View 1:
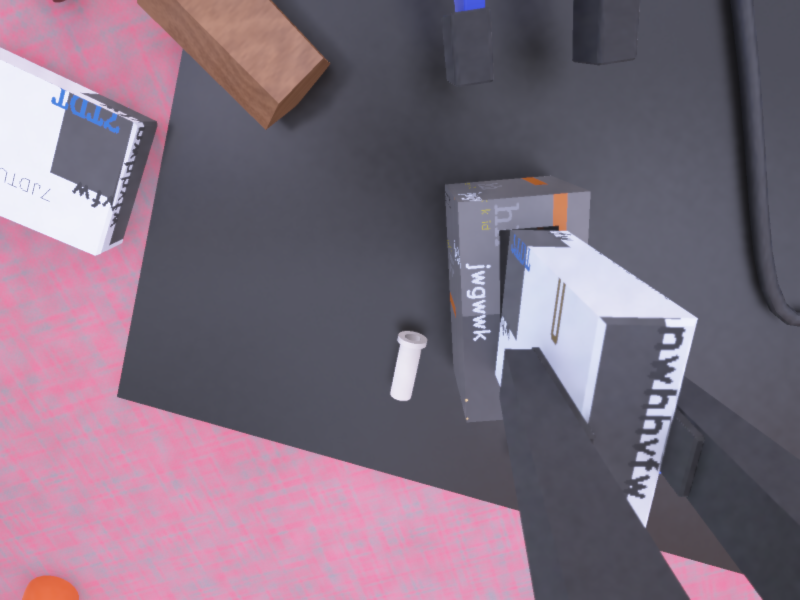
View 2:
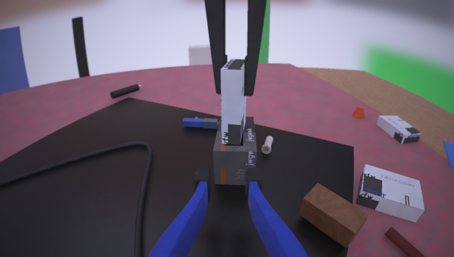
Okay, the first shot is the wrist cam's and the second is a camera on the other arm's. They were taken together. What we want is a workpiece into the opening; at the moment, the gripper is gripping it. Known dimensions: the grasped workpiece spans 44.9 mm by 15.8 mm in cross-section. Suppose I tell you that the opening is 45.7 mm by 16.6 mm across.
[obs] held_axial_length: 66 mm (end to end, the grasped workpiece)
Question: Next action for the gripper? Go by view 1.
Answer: Twist the workpiece 6 degrees anticlockwise, as seen from its tail end. Then guide it straight in.
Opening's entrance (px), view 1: (528,304)
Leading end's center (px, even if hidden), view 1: (528,305)
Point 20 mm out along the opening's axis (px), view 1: (548,332)
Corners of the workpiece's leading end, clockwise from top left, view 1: (512,232), (562,233), (543,370), (498,370)
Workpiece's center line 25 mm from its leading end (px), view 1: (554,341)
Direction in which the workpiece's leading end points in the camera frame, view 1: [-0.01, -0.35, 0.94]
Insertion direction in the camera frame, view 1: [-0.01, -0.35, 0.94]
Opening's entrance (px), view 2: (234,133)
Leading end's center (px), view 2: (234,132)
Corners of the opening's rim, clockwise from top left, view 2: (227,122), (243,122), (243,146), (223,145)
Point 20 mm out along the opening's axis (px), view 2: (234,113)
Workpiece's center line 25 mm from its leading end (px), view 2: (234,108)
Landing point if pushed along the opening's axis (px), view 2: (234,132)
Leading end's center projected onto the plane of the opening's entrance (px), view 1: (528,305)
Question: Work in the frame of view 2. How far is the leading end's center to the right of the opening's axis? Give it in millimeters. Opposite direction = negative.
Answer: -0.1
